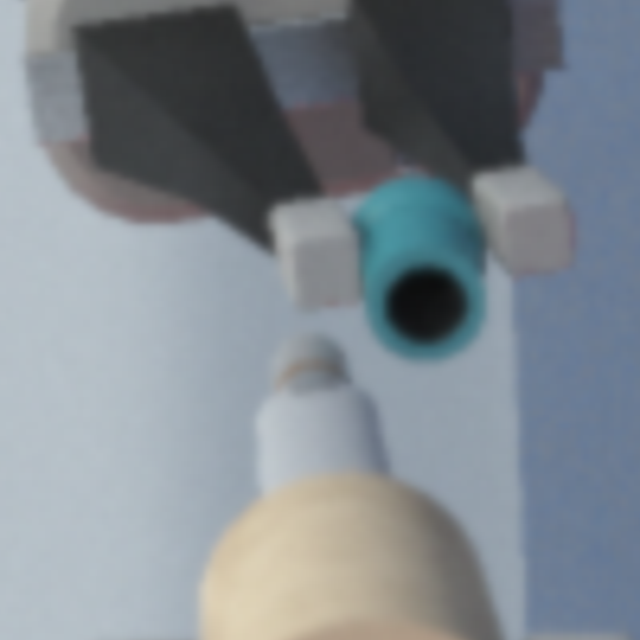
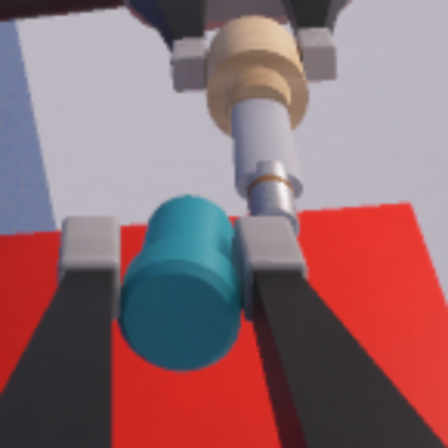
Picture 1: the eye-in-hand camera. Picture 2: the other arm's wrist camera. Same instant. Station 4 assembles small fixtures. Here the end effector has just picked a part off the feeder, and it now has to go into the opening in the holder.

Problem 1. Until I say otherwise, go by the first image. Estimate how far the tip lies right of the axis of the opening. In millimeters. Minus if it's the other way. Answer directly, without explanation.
-13
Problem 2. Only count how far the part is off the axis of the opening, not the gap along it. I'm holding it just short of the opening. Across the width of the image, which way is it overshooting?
To the left.
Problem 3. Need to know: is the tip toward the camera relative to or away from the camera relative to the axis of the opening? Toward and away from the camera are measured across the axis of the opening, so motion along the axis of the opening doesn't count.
away
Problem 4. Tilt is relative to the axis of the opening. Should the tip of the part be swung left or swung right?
It should be swung right.
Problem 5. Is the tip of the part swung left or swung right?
It's swung left.
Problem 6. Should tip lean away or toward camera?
toward
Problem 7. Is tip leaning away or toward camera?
away
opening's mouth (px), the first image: (426, 305)
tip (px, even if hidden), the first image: (309, 367)
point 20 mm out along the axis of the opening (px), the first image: (437, 371)
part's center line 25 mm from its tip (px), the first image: (322, 452)
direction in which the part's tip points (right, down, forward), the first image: [-0.05, -0.23, 0.97]
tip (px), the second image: (274, 229)
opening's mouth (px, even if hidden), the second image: (189, 235)
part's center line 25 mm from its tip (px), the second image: (265, 163)
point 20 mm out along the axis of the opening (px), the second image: (197, 182)
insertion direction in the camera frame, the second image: [-0.12, 0.24, -0.96]
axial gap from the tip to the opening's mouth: 9 mm
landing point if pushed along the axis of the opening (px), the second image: (275, 256)
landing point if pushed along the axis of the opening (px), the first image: (309, 338)
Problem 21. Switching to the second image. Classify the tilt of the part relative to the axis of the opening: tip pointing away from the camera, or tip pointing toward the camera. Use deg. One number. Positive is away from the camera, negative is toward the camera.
2
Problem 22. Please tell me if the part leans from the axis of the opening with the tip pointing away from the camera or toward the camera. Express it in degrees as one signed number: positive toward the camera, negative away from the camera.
-2
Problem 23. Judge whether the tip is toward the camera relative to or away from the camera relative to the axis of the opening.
away
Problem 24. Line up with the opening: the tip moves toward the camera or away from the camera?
toward
